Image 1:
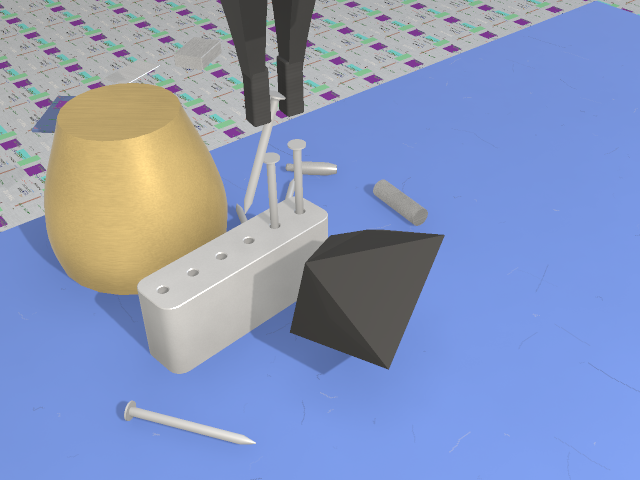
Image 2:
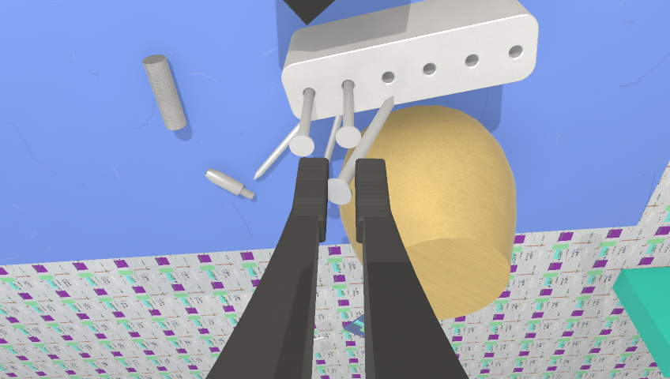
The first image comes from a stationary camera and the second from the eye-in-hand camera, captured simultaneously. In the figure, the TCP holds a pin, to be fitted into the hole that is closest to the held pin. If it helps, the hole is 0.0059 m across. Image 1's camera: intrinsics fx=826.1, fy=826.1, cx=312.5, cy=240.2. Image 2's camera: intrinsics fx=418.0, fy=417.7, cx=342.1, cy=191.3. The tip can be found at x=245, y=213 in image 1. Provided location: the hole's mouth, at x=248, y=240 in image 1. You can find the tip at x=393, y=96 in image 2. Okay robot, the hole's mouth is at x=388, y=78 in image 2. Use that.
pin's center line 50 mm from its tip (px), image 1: x=267, y=129
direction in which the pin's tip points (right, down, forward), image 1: [-0.27, 0.87, 0.42]
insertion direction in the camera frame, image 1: [0.02, 0.80, 0.60]
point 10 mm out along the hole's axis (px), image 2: x=390, y=87
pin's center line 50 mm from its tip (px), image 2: x=356, y=159
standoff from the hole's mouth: 18.8 mm
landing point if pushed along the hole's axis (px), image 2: x=389, y=78
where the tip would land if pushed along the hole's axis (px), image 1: x=247, y=240
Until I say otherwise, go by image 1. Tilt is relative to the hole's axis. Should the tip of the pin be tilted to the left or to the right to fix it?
The tip should be tilted to the right.
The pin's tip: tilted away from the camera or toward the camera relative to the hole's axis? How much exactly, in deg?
toward, 9°
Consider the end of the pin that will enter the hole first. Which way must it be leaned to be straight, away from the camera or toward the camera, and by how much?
Away from the camera, 9°
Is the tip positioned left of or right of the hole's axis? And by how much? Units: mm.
left, 0.7 mm
